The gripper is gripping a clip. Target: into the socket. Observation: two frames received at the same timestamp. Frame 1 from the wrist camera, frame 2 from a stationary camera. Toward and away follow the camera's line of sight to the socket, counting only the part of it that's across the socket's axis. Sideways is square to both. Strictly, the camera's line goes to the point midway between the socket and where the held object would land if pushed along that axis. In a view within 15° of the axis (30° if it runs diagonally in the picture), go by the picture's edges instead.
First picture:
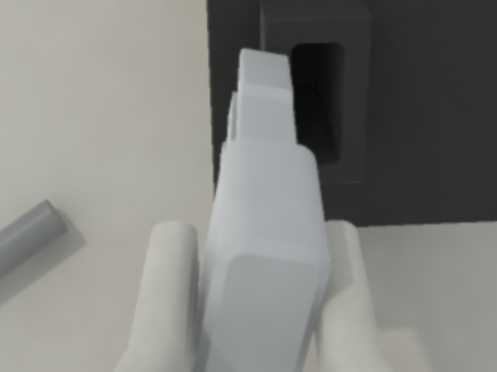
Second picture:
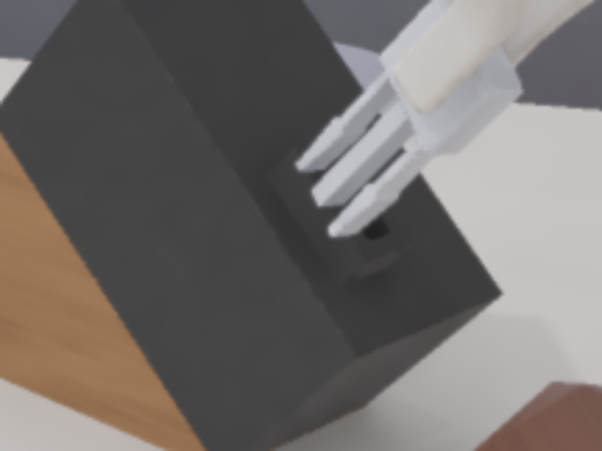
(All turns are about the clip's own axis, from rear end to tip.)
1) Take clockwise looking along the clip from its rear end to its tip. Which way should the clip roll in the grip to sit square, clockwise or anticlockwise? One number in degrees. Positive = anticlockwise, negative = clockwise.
11
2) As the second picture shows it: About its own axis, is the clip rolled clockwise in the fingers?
Yes
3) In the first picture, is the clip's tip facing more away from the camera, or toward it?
Away
